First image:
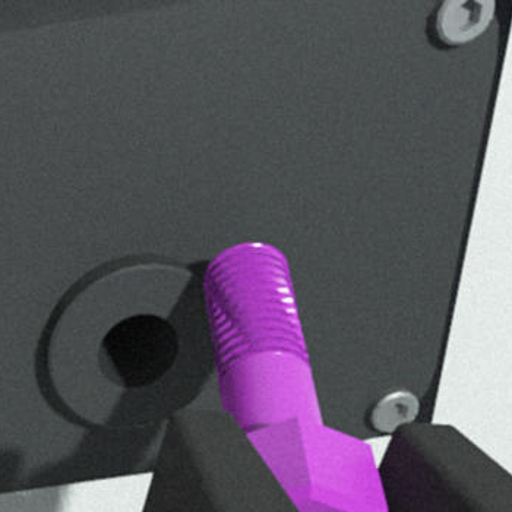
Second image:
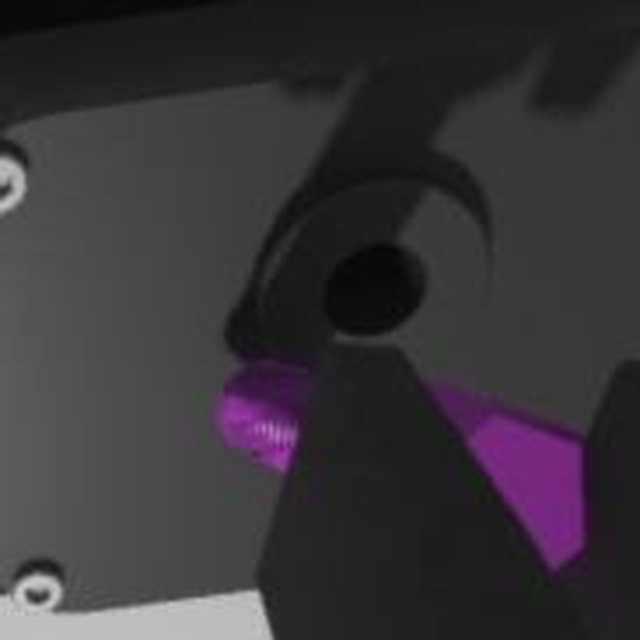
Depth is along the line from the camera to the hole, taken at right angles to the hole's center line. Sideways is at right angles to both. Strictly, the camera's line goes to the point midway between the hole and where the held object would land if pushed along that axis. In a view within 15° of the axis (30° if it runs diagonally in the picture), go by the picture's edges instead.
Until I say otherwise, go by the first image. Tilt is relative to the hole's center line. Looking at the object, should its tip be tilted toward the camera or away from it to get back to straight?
away

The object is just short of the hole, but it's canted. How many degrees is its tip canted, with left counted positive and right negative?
-19°

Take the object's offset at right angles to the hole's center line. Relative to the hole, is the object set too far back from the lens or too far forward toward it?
Too far forward toward the lens, 1.3 mm.

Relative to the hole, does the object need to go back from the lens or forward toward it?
Back from the lens, 1.3 mm.

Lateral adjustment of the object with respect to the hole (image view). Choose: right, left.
Left
